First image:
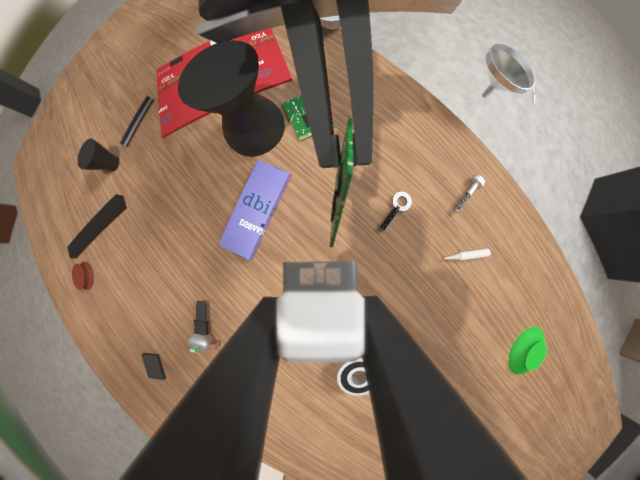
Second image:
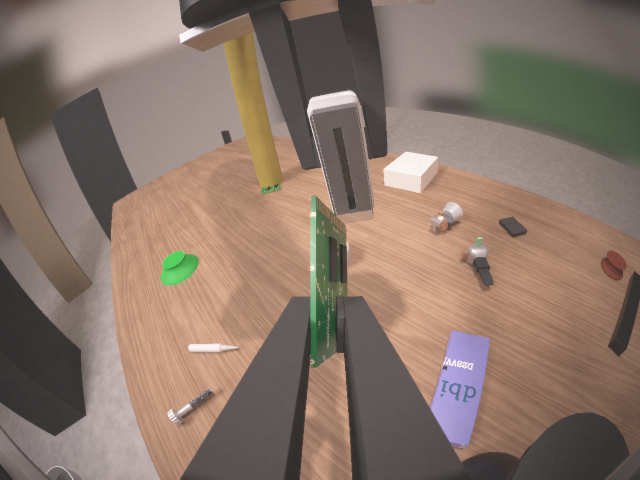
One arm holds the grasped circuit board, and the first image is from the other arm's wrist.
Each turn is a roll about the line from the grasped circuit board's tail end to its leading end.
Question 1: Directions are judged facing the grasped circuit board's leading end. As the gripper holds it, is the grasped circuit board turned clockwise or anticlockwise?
Clockwise
